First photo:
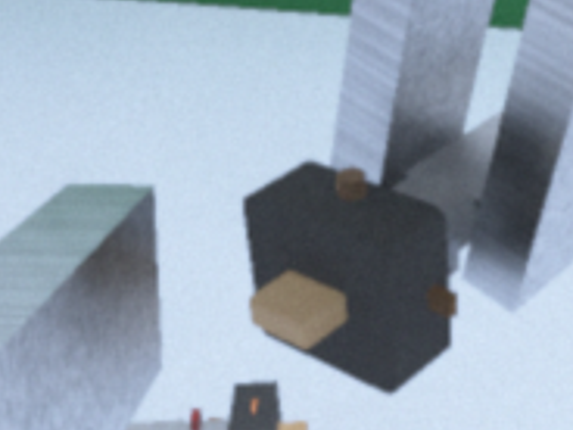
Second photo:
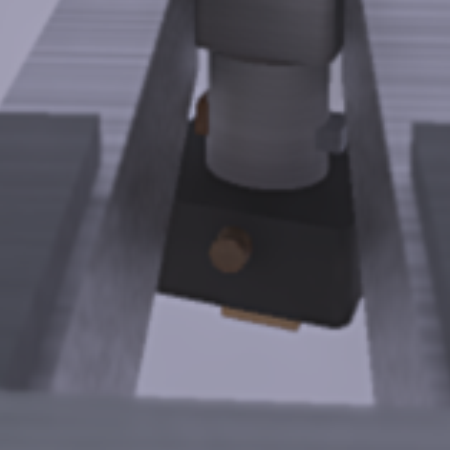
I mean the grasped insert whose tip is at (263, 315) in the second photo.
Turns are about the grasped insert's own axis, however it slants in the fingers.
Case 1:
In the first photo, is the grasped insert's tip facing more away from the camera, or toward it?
Toward
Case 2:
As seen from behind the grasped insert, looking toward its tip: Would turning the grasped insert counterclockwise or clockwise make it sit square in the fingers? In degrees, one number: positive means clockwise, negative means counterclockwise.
-16
